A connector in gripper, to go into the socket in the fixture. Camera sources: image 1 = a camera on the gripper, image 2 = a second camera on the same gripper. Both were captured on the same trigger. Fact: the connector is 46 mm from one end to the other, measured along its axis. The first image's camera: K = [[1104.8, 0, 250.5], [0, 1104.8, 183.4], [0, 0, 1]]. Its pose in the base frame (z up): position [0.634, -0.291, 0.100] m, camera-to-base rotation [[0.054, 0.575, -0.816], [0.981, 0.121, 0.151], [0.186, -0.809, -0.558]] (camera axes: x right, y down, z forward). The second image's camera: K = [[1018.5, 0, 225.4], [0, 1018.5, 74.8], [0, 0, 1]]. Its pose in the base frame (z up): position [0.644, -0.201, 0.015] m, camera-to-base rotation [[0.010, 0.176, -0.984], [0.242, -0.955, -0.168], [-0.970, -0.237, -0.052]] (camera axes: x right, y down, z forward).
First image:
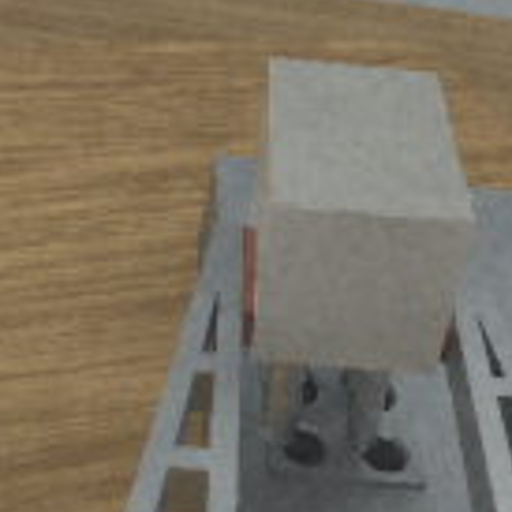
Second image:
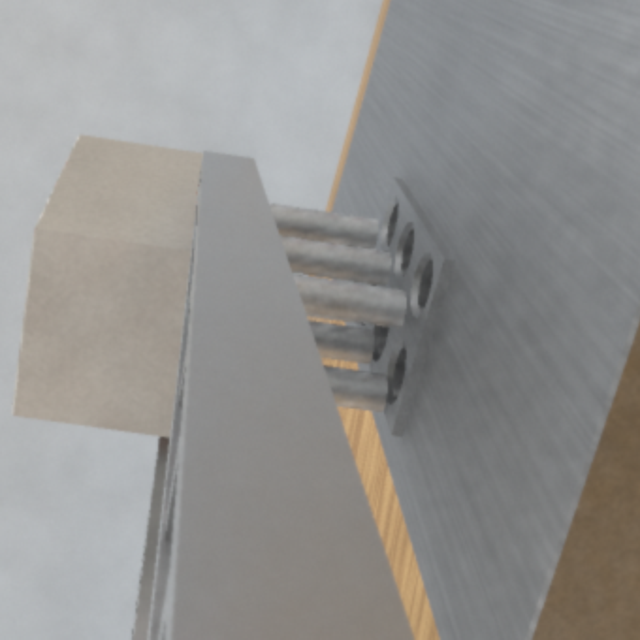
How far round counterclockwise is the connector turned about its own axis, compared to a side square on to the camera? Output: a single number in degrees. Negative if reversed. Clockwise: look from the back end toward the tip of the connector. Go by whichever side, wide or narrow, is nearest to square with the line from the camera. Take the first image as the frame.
10
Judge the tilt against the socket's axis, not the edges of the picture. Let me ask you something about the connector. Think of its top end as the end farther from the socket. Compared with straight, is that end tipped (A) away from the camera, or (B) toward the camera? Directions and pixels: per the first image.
B
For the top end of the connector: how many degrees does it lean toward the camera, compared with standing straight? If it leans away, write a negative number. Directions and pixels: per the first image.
+2°
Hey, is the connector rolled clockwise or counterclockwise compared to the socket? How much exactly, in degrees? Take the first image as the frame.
Clockwise, 4°
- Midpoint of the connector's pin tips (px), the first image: (316, 378)
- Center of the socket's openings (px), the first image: (335, 389)
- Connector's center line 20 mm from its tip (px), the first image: (334, 281)
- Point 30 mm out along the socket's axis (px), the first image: (383, 241)
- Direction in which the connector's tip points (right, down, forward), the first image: [-0.10, 0.82, 0.57]
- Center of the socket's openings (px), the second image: (392, 291)
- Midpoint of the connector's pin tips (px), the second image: (378, 308)
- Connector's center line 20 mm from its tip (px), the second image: (236, 287)
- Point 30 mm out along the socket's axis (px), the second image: (180, 242)
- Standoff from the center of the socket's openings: 0.9 mm
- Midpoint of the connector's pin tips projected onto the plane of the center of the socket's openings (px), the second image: (385, 309)
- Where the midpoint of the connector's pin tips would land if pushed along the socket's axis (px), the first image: (315, 382)
